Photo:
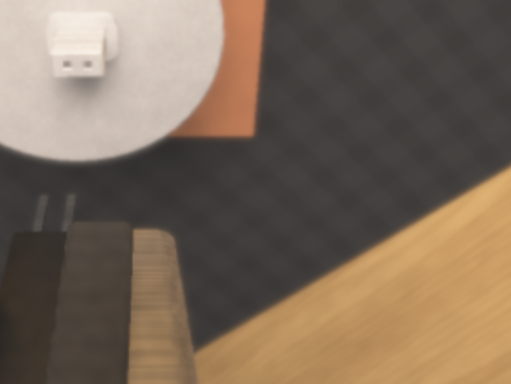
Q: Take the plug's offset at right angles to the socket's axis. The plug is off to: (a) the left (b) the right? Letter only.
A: b
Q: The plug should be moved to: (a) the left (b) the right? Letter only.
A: a
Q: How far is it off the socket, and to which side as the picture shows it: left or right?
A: 0.7 mm to the right
